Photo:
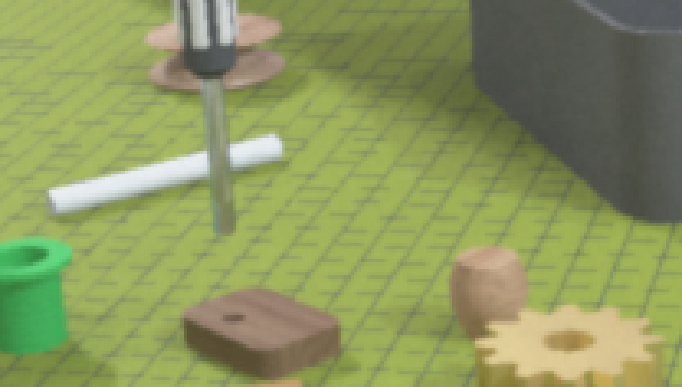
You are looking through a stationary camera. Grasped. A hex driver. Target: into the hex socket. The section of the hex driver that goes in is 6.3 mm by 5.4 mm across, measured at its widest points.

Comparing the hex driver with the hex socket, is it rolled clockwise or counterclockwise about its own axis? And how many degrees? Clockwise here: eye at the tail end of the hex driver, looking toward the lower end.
Can't tell exactly from this view: somewhere between 35° clockwise and 31° counterclockwise. A closer look or another angle would help.

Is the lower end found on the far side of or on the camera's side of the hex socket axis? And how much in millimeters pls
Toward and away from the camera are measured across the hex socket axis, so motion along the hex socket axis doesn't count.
Unclear from this view: somewhere between 8.0 mm to the camera's side and 2.0 mm to the far side. I'd look again from closer, or from another side.

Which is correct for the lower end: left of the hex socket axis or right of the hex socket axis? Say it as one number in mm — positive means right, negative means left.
0.0
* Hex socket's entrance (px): [233, 318]
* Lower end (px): [225, 233]

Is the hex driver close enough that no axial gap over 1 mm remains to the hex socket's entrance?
No
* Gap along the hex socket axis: 25.2 mm
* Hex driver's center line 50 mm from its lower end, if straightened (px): [209, 57]
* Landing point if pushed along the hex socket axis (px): [233, 318]
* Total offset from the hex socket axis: 0.0 mm
